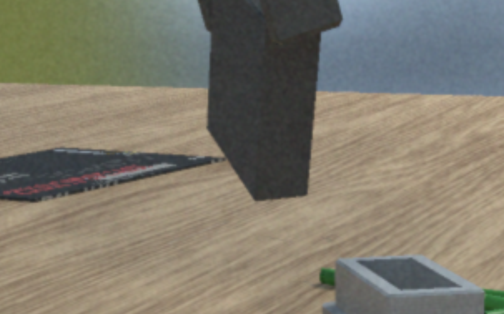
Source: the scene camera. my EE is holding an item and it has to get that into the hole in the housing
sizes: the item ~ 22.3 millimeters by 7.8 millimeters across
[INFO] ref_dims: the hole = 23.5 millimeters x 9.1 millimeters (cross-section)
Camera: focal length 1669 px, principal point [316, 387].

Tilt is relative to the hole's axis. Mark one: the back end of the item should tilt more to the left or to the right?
left

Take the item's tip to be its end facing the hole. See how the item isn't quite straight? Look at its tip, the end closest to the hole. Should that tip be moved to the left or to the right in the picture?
Right

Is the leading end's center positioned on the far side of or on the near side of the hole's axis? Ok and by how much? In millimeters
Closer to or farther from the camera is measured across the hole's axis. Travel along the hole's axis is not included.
0.1 mm to the far side

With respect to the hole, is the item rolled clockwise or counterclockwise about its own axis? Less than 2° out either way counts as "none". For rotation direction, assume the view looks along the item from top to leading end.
Counterclockwise

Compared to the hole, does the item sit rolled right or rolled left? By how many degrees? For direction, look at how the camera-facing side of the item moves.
7° right

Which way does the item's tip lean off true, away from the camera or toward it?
Away

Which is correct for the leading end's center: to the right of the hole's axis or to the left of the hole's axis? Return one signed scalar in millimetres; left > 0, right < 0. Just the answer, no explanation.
21.8

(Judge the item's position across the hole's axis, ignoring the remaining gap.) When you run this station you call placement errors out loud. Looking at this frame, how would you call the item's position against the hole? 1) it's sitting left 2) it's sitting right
1

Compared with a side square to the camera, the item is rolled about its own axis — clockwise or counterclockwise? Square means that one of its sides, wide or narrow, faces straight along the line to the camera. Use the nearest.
Counterclockwise
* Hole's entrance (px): [406, 273]
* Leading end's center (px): [255, 163]
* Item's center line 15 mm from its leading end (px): [261, 66]
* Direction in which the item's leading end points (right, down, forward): [-0.08, 0.82, 0.57]

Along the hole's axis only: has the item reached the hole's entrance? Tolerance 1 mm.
No
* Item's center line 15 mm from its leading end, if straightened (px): [254, 56]
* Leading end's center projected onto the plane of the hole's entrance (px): [256, 273]
